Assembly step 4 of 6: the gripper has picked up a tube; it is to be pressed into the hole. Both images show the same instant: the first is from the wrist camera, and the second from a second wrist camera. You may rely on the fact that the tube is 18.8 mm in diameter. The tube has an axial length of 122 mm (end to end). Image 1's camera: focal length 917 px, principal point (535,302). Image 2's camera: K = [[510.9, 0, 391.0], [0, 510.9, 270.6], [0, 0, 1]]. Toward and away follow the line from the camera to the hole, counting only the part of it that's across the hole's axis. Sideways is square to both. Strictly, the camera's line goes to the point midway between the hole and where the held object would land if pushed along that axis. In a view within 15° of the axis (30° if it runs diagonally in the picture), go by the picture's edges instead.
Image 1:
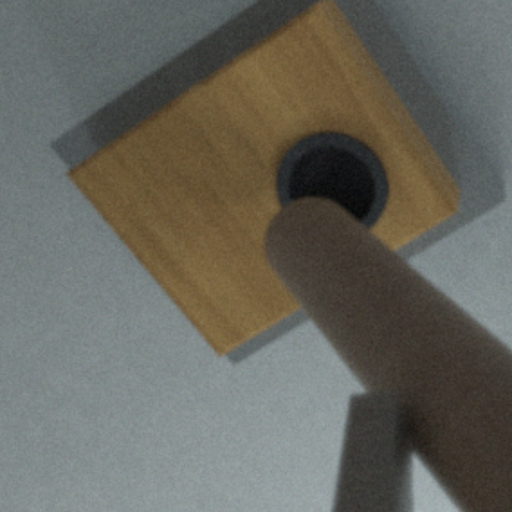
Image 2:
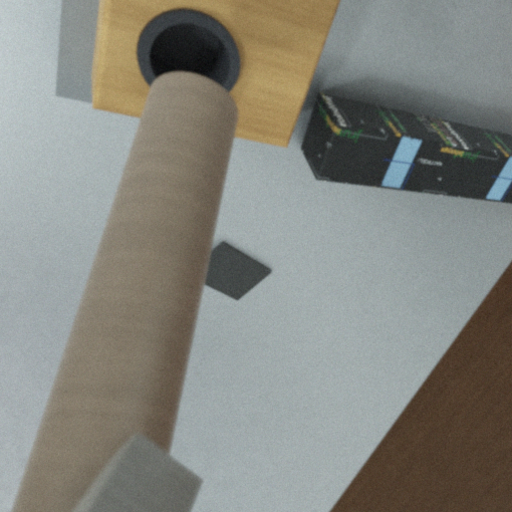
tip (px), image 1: (310,242)
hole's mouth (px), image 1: (331,188)
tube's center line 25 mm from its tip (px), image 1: (348,281)
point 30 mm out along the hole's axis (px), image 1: (306,228)
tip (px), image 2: (195,106)
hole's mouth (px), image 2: (190,62)
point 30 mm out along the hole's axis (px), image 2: (208,120)
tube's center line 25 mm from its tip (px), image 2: (171,196)
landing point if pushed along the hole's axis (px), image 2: (179,52)
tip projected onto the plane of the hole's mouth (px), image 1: (334,203)

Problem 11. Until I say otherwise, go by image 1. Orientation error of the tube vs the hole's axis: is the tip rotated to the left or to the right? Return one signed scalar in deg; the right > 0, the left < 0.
-21

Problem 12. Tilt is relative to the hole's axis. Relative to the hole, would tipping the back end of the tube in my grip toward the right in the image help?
No

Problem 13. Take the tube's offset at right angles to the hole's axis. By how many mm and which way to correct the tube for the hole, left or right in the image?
2.1 mm left

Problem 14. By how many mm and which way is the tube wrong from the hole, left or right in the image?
2.1 mm right

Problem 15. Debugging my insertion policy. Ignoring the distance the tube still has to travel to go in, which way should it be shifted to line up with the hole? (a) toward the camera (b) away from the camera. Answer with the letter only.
a

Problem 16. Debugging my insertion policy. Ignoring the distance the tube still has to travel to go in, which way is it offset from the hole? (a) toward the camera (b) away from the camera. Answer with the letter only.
b

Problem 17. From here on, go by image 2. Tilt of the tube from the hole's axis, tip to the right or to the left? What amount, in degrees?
22 deg right

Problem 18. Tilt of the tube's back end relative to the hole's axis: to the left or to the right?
left

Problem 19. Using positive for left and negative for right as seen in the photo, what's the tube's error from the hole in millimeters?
+2.0 mm
